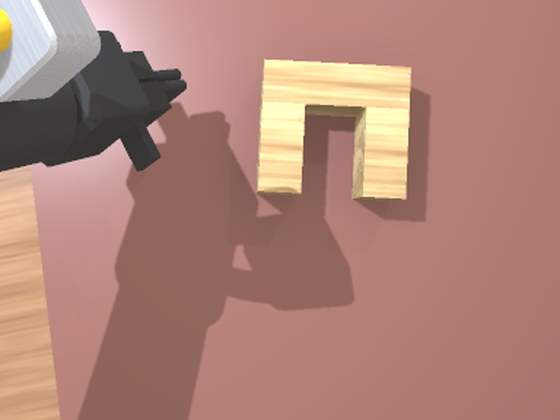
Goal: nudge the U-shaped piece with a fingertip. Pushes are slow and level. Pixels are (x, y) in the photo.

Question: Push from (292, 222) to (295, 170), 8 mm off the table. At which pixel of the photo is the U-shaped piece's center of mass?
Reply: (330, 124)

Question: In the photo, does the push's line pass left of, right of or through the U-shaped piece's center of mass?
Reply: Left of it

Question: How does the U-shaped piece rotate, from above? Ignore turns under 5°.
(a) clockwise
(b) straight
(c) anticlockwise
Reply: a
